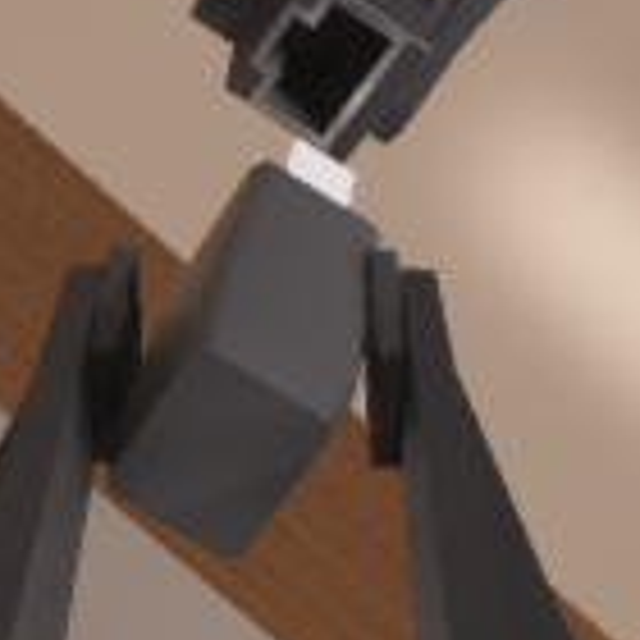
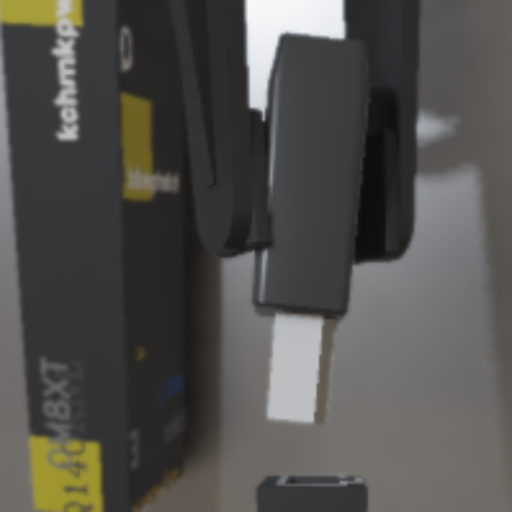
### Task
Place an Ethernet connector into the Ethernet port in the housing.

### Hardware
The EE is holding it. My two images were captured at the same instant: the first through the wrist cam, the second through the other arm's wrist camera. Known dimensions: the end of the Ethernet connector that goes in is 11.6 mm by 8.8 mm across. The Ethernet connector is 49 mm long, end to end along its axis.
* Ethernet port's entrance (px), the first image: x=327, y=70
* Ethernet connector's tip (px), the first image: x=294, y=202
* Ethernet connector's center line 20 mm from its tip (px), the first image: x=269, y=287
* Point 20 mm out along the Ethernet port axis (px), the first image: x=324, y=150
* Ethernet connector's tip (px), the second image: x=289, y=420
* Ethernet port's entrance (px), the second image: x=313, y=479
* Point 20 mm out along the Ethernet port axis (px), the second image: x=312, y=330
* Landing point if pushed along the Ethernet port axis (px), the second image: x=290, y=473
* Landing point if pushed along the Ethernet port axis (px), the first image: x=297, y=170
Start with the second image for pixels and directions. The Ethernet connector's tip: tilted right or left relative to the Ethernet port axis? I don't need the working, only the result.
Left
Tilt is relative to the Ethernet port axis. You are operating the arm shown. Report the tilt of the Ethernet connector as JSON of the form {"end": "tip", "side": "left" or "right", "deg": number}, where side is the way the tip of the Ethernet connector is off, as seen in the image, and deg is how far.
{"end": "tip", "side": "left", "deg": 6}
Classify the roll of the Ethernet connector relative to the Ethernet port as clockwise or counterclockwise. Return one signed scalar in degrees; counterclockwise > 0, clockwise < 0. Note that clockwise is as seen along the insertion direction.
3
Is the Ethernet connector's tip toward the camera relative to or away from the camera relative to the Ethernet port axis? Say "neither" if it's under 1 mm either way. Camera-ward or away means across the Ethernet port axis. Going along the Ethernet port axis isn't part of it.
Away
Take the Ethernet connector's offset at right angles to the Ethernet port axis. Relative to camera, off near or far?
Far
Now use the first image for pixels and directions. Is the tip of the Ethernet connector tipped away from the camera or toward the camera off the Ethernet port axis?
Away
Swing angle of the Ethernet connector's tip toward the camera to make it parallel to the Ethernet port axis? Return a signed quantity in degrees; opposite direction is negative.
3
